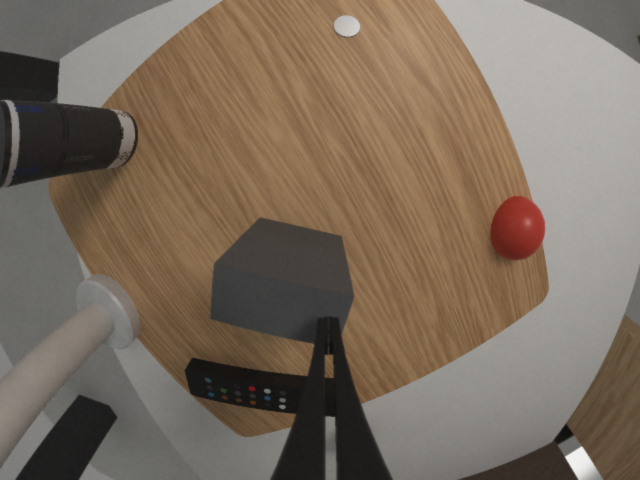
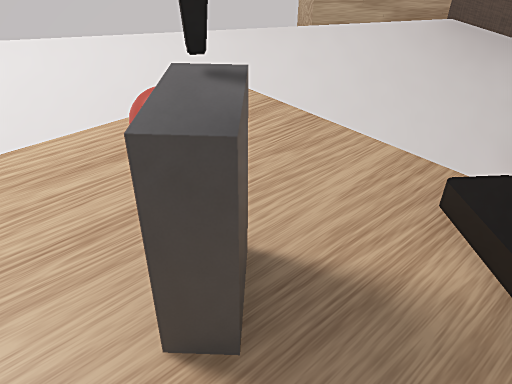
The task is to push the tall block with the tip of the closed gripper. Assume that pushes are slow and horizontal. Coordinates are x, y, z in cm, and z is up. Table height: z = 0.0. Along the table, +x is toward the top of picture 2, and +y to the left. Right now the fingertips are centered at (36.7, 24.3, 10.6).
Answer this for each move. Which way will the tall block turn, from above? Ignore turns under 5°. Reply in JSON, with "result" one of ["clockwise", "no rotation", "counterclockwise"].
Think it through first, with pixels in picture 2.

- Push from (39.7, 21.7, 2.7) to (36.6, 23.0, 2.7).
Center of mass: (205, 208)
Path: (259, 184) to (233, 218)
The line of the push goes through the center of mass.
That leaves almost no lever to turn it.
Answer: {"result": "no rotation"}
